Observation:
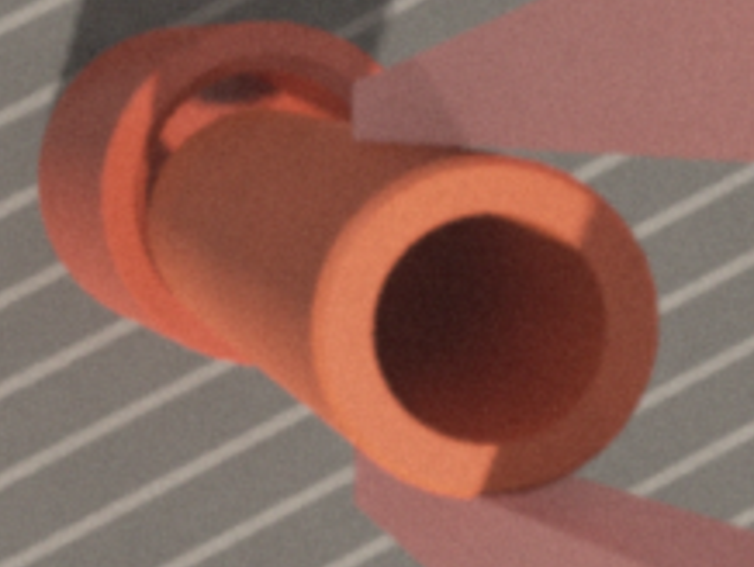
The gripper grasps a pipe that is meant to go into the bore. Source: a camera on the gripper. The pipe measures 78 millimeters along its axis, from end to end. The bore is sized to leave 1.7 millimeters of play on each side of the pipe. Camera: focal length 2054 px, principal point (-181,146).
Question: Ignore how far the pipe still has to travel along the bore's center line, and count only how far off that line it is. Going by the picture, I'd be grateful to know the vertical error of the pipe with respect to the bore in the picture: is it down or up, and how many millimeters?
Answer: Down, 3.3 mm
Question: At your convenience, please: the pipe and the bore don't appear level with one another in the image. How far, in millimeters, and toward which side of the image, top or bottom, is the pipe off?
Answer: Toward the bottom, 3.3 mm
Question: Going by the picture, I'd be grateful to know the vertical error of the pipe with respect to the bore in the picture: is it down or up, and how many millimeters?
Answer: Down, 3.3 mm
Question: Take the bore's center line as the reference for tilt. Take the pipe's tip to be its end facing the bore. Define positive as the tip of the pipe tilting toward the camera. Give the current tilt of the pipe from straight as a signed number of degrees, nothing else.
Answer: -6.4
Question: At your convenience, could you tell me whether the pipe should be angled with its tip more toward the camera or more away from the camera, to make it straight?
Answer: Toward
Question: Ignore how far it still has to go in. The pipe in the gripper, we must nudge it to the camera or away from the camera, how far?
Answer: Away from the camera, 3.9 mm.
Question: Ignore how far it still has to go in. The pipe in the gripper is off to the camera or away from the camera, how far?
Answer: To the camera, 3.9 mm.
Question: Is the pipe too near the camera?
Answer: Yes
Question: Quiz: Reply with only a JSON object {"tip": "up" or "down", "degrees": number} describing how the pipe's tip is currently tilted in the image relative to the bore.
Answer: {"tip": "up", "degrees": 2.6}
